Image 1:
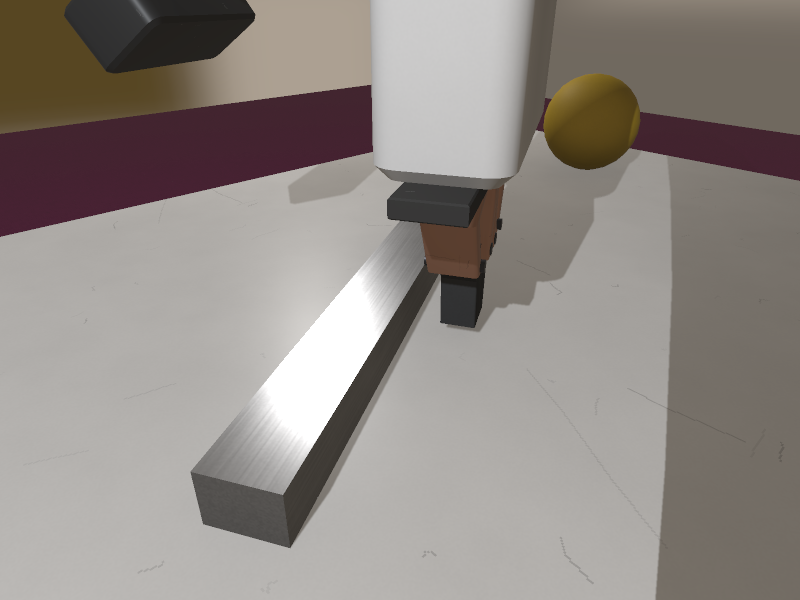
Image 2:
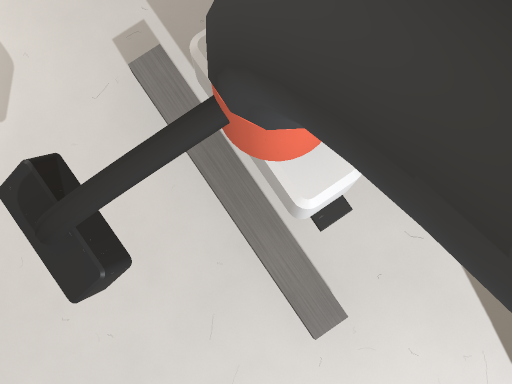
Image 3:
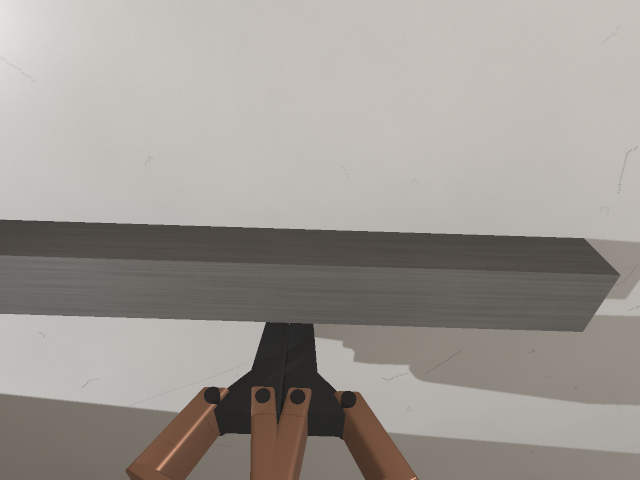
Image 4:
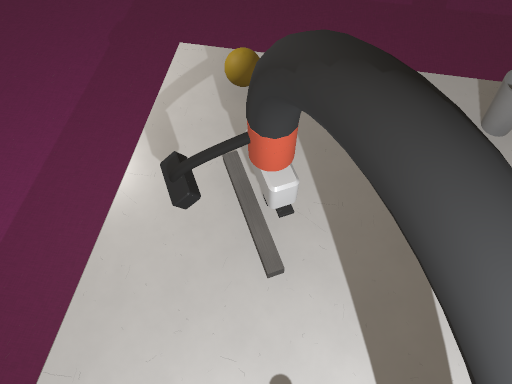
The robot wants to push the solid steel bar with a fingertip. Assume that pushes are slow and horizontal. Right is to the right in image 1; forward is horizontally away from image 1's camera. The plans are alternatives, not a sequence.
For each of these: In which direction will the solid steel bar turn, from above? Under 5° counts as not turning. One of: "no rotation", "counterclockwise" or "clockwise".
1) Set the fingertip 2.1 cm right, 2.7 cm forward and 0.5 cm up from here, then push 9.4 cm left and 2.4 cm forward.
counterclockwise
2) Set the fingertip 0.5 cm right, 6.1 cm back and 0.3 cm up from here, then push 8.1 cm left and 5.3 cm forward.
clockwise
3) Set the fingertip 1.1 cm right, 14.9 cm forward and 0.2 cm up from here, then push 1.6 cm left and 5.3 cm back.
no rotation
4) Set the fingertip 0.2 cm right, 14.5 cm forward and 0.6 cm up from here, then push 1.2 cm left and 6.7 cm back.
no rotation
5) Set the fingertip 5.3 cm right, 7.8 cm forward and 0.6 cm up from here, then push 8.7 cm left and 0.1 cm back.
counterclockwise
